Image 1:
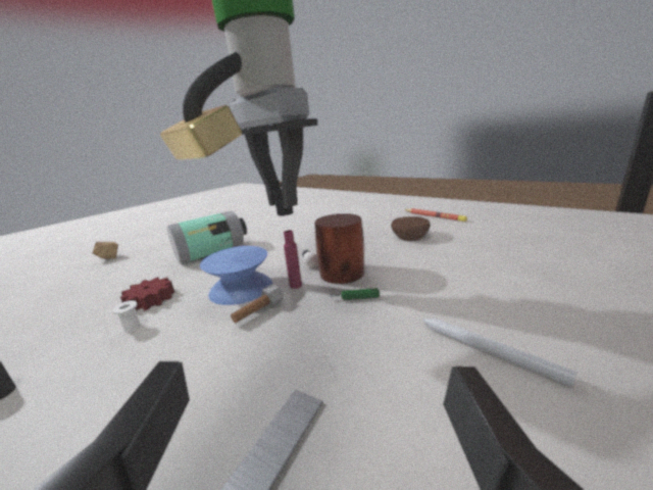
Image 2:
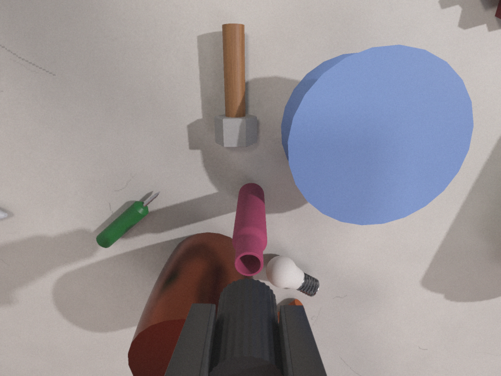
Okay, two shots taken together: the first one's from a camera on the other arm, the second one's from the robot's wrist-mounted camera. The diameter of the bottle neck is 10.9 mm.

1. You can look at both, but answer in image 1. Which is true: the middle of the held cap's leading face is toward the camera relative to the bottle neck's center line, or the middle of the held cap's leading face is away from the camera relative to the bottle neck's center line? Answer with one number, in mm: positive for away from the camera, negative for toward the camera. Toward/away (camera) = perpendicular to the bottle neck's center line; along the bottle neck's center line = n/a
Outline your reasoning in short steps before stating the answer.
Image 1: leading end at [285, 213], bottle neck at [288, 231]
Image 2: leading end at [247, 301], bottle neck at [248, 264]
Let g be the gap along the axis, d the offset away from image 1's camera, and s the offset to the right in image 1
s ≈ -0.4 mm
In image 1 it looks 18.3 mm out along the axis: 0.95 g + 0.3 d = 18.3
In image 2 it looks 0.0 mm across the axis (right is positive): 0.79 d - 0.62 s = 0.0
Solving: g = 19.4 mm, d = -0.3 mm
Answer: -0.3
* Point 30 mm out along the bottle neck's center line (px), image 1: [284, 203]
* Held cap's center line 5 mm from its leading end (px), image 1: [284, 209]
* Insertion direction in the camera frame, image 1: [0.09, 0.93, 0.36]
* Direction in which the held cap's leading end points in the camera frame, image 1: [0.10, 0.93, 0.35]
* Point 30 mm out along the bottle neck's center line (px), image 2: [246, 330]
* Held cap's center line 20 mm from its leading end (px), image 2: [246, 360]
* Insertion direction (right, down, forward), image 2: [0.02, -0.37, 0.93]
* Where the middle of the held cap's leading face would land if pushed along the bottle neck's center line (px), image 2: [248, 263]
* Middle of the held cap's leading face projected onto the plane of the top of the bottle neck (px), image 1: [287, 231]
